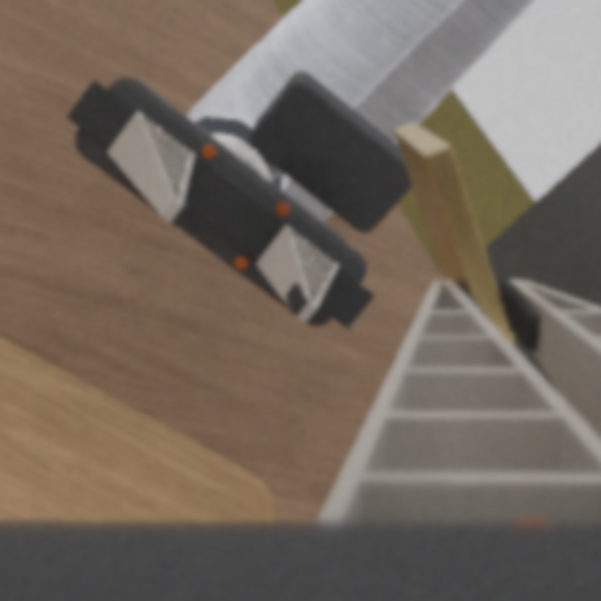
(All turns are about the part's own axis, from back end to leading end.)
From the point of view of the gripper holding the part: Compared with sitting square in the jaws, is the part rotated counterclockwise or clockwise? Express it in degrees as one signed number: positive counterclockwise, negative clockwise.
+20
